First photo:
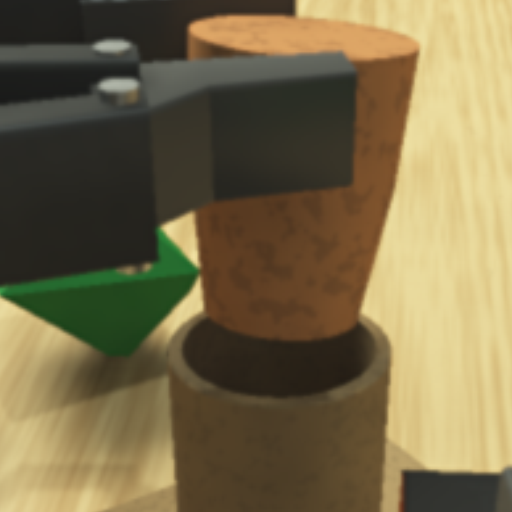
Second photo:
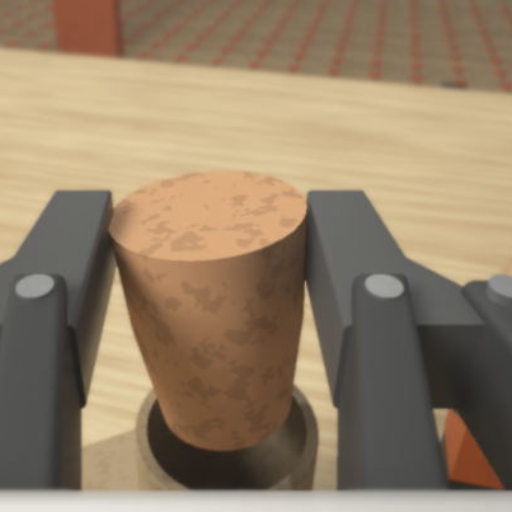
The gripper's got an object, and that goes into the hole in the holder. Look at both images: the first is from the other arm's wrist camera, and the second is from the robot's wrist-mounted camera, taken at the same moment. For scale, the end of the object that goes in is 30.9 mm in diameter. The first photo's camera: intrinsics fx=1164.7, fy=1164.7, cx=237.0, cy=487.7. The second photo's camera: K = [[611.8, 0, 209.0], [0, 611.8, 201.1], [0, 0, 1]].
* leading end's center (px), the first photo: (280, 308)
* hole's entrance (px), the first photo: (279, 345)
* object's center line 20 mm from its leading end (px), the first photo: (291, 184)
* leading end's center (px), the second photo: (226, 399)
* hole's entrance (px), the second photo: (226, 423)
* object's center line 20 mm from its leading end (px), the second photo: (217, 314)
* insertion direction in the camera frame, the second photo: [0.00, 0.86, 0.51]
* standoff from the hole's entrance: 7 mm
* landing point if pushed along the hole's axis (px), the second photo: (225, 422)
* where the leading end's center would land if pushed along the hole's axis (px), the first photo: (280, 345)

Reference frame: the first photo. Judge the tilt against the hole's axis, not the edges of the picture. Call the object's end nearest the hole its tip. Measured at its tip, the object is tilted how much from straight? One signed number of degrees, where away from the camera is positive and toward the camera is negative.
-6°

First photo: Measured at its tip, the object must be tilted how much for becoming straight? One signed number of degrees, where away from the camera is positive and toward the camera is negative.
+6°

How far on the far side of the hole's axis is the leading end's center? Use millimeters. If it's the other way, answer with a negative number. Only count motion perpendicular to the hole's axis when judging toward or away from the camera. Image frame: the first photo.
0

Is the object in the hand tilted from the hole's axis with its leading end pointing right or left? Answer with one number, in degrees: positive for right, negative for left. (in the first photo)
-5

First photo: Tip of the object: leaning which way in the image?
Left
